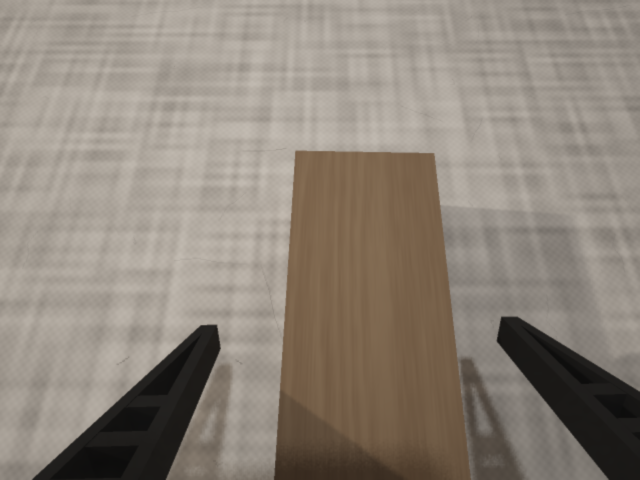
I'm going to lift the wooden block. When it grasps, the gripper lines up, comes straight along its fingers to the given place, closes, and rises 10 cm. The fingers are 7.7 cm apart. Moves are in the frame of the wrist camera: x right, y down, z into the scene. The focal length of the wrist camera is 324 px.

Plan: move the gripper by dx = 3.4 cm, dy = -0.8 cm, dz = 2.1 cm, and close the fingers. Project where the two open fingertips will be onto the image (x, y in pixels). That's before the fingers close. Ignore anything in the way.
(337, 295) and (565, 289)

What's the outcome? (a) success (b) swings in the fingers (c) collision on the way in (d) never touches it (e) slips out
c

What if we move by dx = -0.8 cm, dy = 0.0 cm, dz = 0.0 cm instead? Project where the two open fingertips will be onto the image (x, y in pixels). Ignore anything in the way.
(188, 336) and (468, 329)

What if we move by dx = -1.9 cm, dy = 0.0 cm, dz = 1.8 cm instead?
(179, 320) and (412, 314)

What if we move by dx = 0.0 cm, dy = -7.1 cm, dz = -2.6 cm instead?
(178, 11) and (570, 1)

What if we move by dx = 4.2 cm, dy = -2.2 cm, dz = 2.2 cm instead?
(361, 254) and (584, 248)
